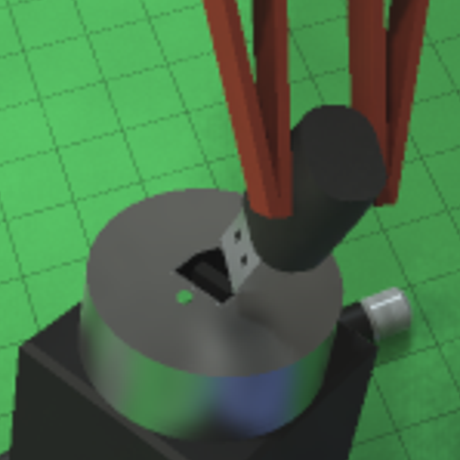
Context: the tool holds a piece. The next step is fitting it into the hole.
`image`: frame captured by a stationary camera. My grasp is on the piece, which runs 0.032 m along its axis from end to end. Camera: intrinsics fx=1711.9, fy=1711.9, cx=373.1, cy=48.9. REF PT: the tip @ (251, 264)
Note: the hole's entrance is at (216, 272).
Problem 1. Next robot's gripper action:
Tilt the piece's back end 14.4° left and 16.2° away from the camera, pivoting on its tip. Roll it 33.0° counterclockwise, as seen from its back end. Move the piece 4 mm left and 3 mm away from the camera. Then guide it straight in.
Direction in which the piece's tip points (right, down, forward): [-0.40, 0.51, 0.76]
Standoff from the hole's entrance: 5 mm
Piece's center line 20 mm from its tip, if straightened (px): (274, 153)
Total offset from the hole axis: 5 mm
